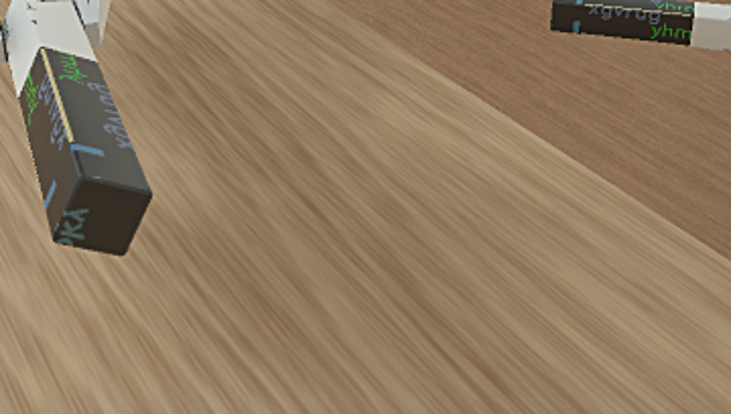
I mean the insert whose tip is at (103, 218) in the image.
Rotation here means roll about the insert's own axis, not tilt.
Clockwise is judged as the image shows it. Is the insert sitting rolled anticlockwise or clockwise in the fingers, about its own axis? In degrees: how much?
Clockwise, 28°
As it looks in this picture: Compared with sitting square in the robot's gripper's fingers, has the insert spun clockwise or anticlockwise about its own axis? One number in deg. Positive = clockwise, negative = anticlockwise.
28
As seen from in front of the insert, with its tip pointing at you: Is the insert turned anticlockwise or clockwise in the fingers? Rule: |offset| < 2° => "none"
Clockwise
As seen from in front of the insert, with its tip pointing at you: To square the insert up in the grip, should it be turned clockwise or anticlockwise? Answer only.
Anticlockwise
